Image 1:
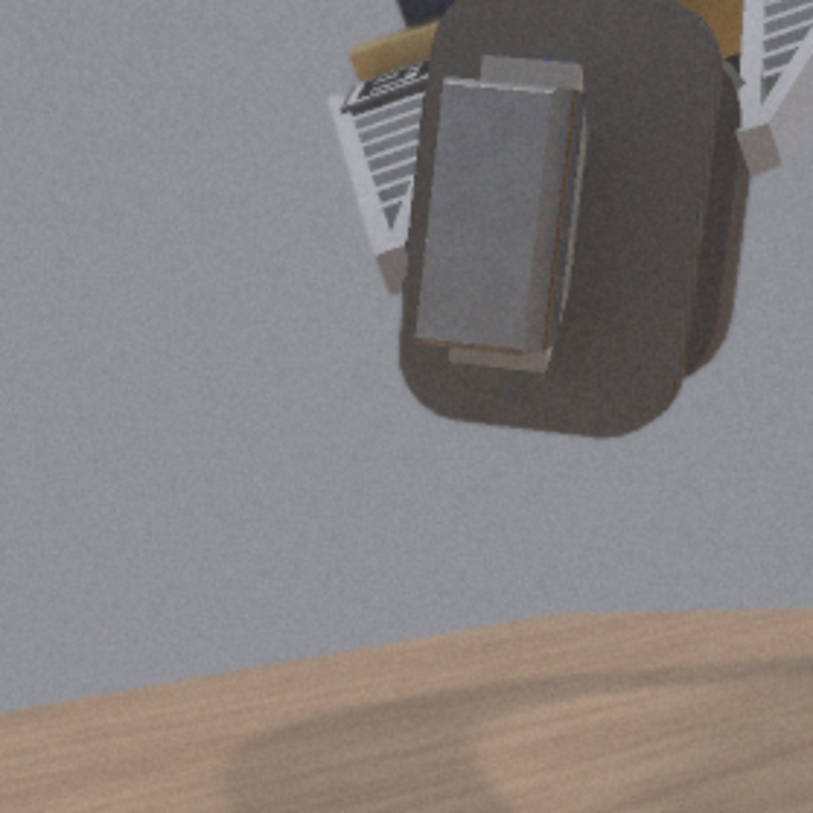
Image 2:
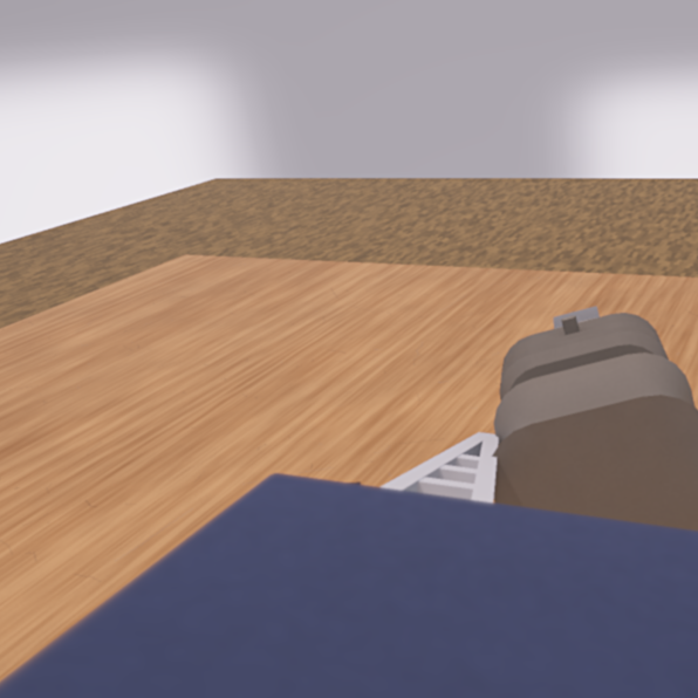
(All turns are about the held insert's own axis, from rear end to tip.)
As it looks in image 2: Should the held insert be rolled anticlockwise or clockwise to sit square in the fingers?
clockwise
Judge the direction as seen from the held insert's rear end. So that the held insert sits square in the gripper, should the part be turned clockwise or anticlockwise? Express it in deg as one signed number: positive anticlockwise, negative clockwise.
-24
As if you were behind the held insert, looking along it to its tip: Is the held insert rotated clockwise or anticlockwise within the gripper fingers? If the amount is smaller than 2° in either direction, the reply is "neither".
anticlockwise
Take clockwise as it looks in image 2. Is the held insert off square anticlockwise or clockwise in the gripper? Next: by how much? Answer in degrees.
anticlockwise, 24°
